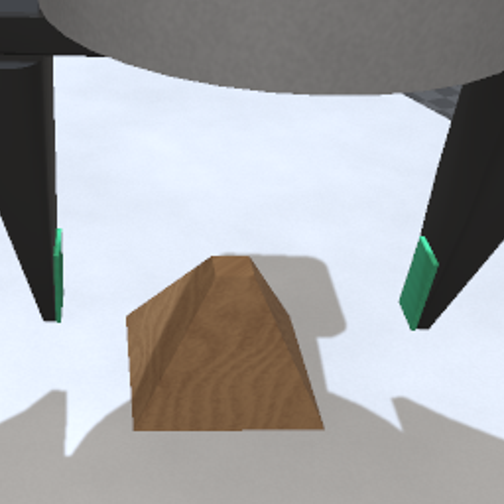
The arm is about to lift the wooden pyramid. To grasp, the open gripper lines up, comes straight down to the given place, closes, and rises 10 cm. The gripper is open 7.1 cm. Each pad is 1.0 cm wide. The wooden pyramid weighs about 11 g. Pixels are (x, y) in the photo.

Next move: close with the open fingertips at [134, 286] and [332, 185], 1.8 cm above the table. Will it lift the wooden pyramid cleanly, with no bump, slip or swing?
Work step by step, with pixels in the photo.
Way in: clear.
The fingers overlap it by 0.1 cm from their tips.
They only catch its edge, so the first finger pushes it aside.
Answer: No
